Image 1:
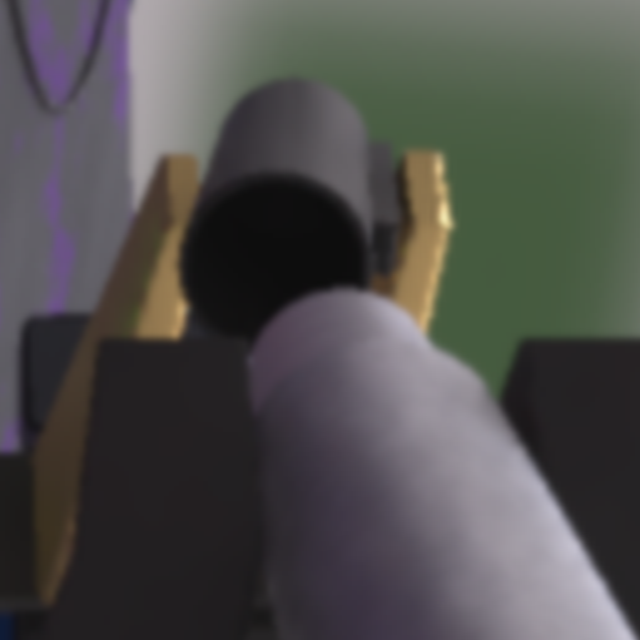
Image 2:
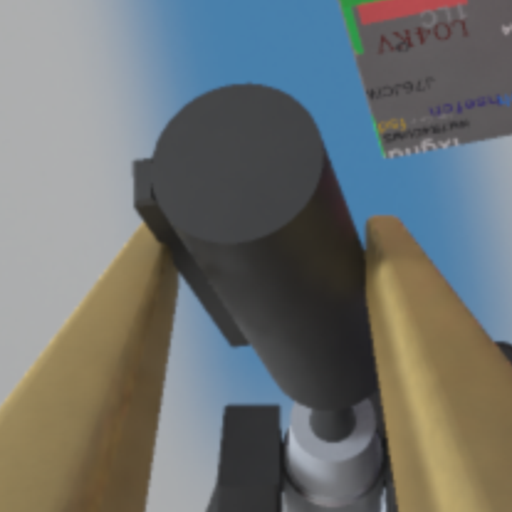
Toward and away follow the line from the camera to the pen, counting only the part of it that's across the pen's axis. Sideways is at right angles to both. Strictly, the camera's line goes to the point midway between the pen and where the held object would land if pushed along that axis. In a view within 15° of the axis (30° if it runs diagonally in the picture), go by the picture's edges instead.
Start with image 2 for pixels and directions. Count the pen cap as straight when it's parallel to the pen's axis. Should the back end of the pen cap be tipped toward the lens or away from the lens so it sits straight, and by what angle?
Away from the lens, 5°

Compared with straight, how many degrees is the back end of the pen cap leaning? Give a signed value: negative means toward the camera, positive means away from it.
-5°

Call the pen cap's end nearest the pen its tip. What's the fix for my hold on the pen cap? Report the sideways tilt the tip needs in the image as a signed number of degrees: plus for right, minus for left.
-9°

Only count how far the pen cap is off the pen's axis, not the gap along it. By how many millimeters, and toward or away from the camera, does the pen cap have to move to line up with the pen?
4 mm away from the camera.
